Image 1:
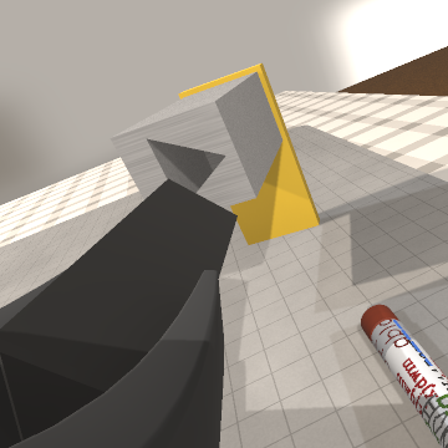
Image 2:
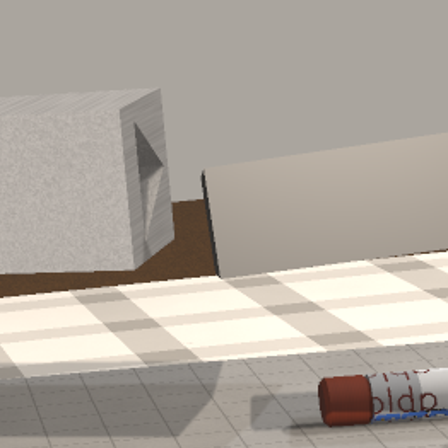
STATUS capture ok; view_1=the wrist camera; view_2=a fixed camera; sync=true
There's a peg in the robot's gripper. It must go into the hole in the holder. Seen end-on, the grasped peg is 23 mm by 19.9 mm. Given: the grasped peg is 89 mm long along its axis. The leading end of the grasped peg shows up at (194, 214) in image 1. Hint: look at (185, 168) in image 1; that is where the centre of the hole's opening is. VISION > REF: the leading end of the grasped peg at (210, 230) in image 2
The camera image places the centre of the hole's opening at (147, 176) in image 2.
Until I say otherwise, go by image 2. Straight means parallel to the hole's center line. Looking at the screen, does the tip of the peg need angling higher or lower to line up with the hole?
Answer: Higher
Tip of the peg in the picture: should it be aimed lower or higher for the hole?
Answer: higher
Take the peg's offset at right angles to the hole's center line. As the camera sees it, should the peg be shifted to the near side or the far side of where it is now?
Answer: the near side
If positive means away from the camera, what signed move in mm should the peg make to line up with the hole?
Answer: -3 mm
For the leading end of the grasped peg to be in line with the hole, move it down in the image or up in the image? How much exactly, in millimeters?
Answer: up, 12 mm
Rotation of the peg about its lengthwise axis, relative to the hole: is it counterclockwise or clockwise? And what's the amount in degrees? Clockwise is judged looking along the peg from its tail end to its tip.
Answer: clockwise, 20 degrees
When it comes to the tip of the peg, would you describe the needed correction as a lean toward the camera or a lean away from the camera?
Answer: Away
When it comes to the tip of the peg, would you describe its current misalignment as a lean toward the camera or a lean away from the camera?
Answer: Toward
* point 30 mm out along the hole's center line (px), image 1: (149, 205)
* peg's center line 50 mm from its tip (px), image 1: (151, 284)
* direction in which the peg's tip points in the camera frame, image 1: [-0.10, -0.36, 0.93]
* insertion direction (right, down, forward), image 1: [0.03, -0.47, 0.88]
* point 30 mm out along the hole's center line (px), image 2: (297, 169)
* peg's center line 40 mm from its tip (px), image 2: (414, 201)
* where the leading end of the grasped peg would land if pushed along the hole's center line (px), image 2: (154, 232)
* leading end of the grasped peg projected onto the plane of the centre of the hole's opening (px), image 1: (204, 200)
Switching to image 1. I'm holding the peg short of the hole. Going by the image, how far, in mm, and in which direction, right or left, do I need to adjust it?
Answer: 5 mm, left
